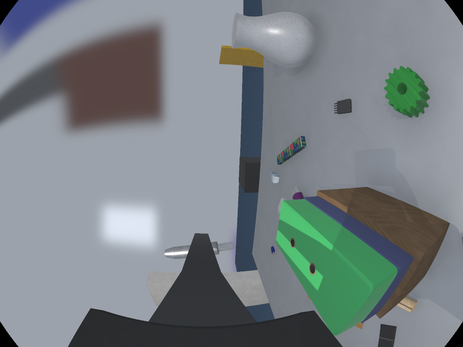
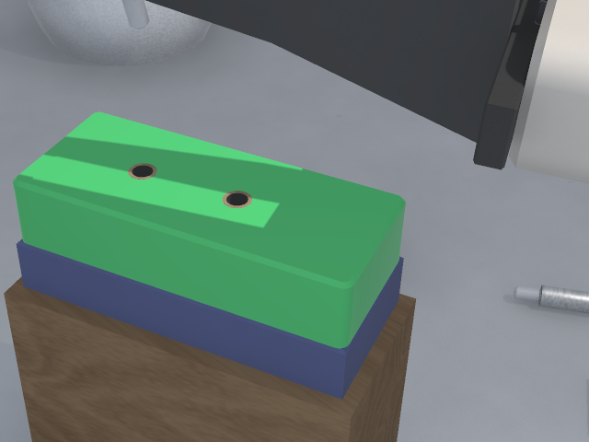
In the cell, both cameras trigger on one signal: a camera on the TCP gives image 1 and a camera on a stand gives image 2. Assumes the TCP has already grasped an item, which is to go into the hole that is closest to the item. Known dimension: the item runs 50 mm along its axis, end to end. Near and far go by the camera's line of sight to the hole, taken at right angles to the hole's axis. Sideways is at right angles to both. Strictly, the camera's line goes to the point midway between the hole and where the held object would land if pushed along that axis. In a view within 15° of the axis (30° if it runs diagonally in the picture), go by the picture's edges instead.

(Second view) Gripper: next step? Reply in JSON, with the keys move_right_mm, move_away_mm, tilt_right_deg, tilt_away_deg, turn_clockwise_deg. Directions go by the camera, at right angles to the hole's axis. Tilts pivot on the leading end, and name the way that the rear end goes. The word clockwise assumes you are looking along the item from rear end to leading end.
{"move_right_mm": -2.2, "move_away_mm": -3.0, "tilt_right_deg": 11, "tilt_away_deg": 8, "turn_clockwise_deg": 0}
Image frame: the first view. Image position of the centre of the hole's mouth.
(292, 242)
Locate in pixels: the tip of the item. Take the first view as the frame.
(233, 245)
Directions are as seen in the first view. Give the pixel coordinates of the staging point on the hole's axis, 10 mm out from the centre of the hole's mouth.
(280, 244)
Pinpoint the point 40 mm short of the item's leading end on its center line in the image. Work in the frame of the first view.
(178, 252)
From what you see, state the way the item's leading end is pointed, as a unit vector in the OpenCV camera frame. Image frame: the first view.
[0.98, -0.20, -0.01]
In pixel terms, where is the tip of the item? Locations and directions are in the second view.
(140, 24)
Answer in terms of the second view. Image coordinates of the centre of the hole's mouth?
(142, 171)
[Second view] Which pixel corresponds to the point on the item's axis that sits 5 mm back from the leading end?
(135, 9)
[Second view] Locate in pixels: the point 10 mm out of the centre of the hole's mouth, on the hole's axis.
(140, 142)
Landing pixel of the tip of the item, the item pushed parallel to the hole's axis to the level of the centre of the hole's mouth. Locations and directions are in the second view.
(149, 165)
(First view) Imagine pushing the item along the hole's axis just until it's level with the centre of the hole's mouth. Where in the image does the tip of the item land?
(293, 239)
